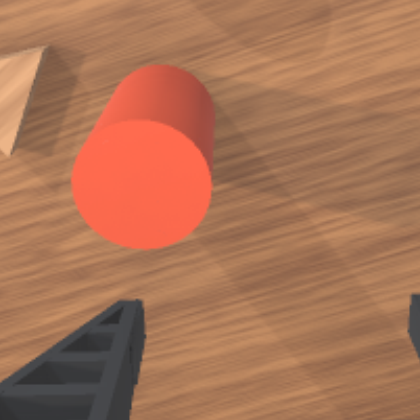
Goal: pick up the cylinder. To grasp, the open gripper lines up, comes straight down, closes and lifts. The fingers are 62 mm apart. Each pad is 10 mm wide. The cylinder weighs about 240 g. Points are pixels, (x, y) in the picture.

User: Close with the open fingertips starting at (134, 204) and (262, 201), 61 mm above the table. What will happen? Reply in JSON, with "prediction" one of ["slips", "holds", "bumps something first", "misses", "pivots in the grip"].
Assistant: {"prediction": "bumps something first"}
